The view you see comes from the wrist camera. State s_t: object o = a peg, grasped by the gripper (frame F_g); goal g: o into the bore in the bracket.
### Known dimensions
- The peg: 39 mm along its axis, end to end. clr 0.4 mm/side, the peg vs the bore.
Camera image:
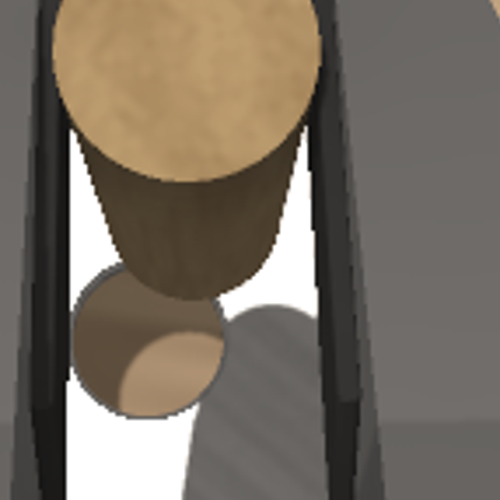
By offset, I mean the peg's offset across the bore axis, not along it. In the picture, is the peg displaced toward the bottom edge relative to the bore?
No

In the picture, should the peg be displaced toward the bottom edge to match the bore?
Yes

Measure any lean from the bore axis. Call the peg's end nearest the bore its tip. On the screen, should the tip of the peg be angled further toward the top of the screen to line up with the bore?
No

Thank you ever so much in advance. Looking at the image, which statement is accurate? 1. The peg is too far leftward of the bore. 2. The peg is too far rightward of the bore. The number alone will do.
2

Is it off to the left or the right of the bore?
right
